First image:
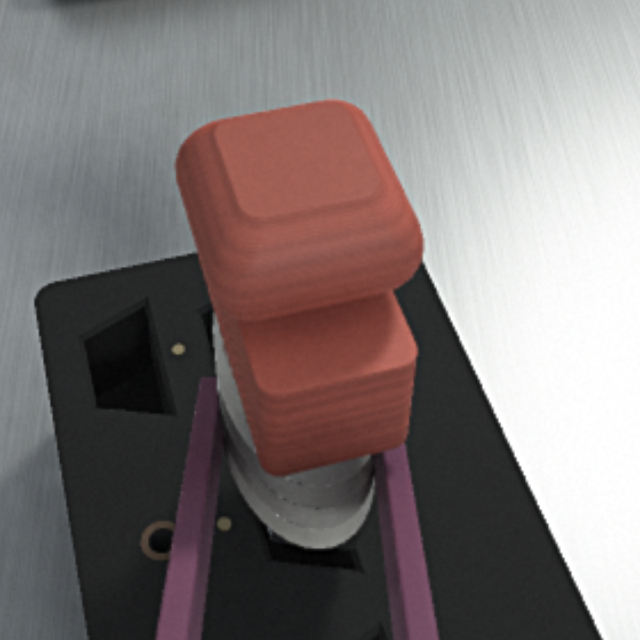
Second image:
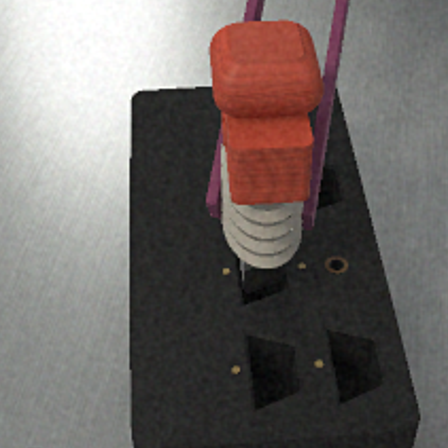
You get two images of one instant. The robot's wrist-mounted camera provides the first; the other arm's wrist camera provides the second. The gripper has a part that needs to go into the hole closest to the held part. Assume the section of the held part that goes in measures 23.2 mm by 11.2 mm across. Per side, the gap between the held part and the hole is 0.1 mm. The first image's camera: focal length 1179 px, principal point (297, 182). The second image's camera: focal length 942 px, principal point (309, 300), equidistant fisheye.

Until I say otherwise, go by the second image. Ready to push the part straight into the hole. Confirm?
Yes. It's lined up and straight, so guide it straight in.
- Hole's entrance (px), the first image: (296, 506)
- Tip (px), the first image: (296, 504)
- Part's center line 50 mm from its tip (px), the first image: (295, 290)
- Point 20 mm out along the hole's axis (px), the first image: (296, 432)
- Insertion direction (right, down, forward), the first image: [0.00, 0.71, 0.71]
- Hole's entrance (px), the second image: (261, 269)
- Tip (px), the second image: (261, 268)
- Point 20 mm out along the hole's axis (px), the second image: (261, 215)
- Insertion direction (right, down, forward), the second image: [-0.05, 0.66, 0.75]
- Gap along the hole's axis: 0.6 mm
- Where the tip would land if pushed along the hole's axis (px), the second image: (261, 269)
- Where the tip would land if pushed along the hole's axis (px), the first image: (296, 506)
